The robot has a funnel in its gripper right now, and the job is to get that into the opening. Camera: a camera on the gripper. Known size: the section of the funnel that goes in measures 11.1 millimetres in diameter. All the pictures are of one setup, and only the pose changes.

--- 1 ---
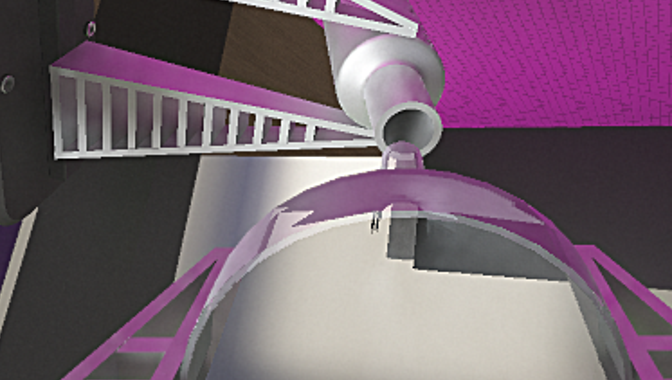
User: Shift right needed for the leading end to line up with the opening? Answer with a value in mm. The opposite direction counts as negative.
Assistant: 3.5
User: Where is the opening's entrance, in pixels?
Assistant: (408, 131)

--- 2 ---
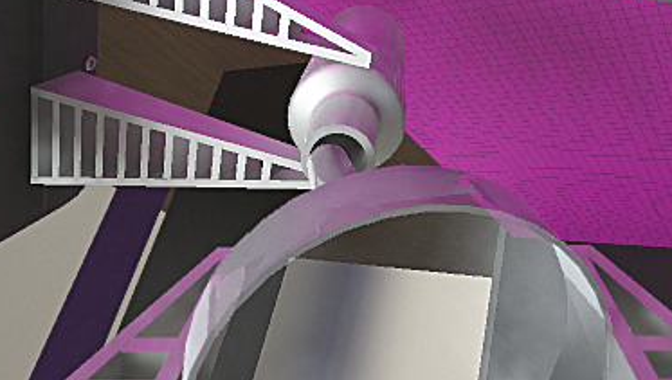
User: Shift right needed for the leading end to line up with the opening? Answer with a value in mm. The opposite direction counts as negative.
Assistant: 2.0
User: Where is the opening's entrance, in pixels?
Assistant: (338, 159)

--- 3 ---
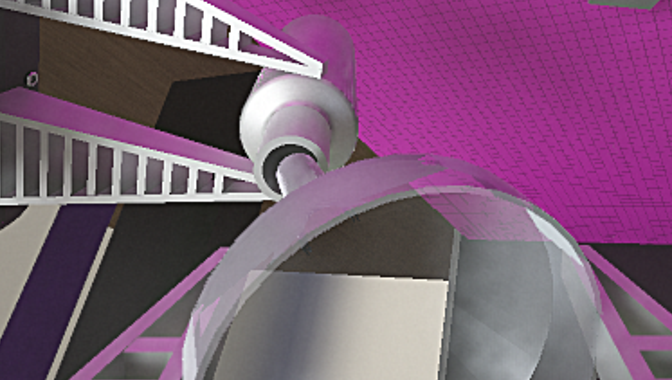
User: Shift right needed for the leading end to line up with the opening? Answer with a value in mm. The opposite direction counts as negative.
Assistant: -1.4
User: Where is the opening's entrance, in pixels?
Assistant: (291, 170)

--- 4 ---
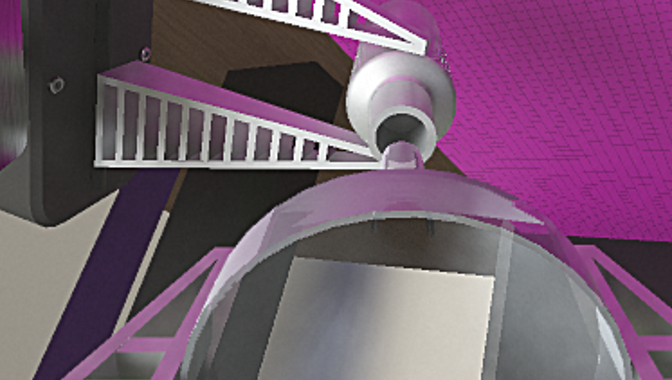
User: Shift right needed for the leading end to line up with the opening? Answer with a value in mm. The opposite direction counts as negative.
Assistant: 0.0
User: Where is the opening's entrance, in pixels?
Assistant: (401, 138)

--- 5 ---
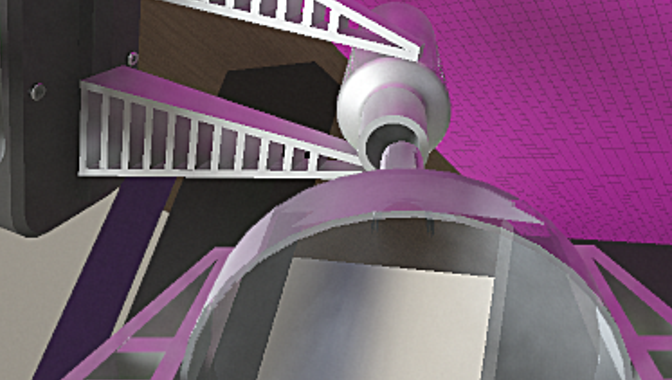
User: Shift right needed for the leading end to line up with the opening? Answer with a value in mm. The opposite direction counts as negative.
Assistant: -2.0
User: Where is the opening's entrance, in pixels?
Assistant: (393, 149)

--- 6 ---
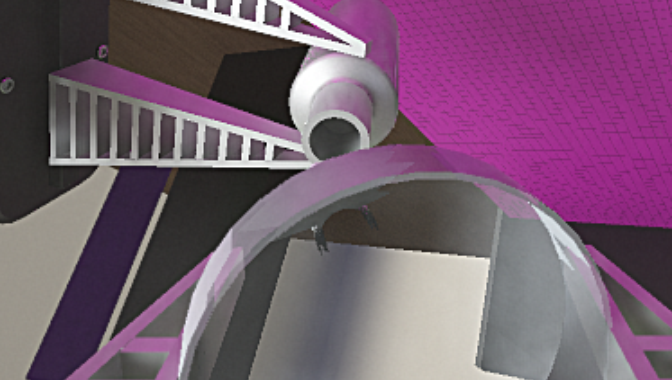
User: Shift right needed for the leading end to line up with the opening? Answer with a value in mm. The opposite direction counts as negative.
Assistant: 0.6
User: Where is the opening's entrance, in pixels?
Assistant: (335, 141)

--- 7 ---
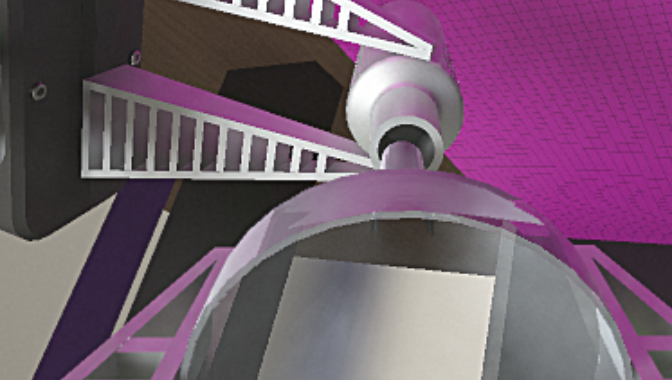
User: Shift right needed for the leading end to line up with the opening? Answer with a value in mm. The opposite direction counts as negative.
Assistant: 1.0
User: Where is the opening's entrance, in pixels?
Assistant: (406, 150)

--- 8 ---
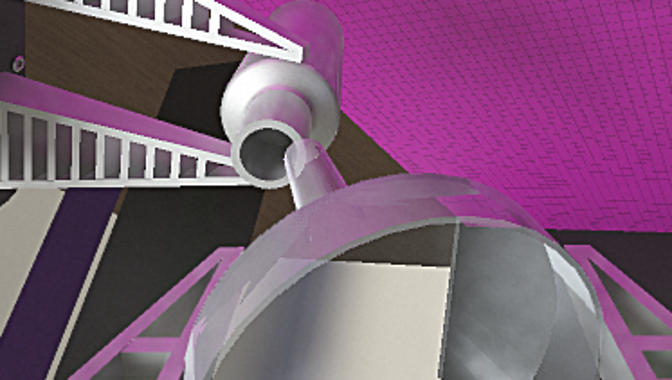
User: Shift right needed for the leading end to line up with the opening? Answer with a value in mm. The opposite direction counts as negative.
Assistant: -7.7
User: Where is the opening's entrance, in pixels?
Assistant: (268, 154)
